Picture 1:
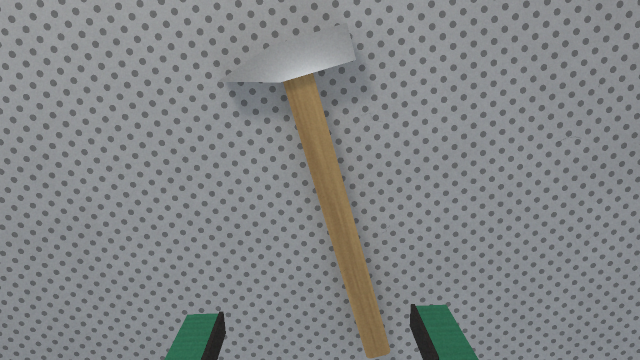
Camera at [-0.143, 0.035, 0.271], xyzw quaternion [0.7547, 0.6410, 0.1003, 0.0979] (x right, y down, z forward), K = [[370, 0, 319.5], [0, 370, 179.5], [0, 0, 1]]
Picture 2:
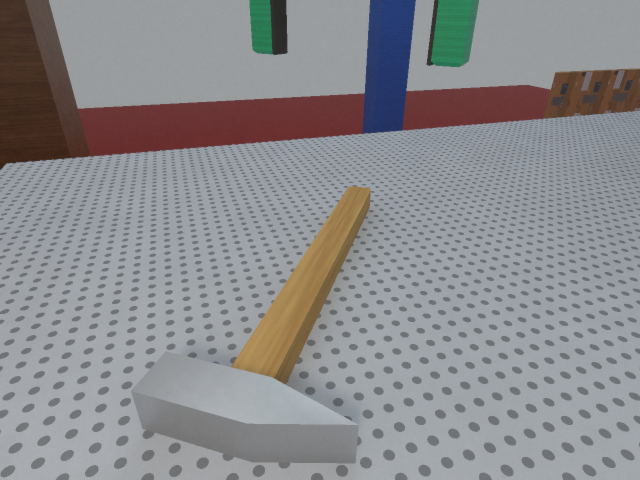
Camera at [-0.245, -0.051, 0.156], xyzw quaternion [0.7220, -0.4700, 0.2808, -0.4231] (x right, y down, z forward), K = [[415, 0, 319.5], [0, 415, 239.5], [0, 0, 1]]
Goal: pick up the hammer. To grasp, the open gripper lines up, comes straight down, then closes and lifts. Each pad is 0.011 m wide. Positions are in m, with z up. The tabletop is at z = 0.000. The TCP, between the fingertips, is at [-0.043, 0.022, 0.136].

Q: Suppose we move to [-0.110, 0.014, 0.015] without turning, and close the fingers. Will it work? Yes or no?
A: Yes

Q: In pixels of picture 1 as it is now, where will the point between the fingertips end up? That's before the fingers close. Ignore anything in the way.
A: [288, 126]

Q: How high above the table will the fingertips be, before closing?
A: 0.015 m

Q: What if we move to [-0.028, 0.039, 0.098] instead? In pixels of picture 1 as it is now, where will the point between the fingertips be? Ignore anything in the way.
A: [352, 291]

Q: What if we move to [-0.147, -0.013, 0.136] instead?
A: [173, 82]
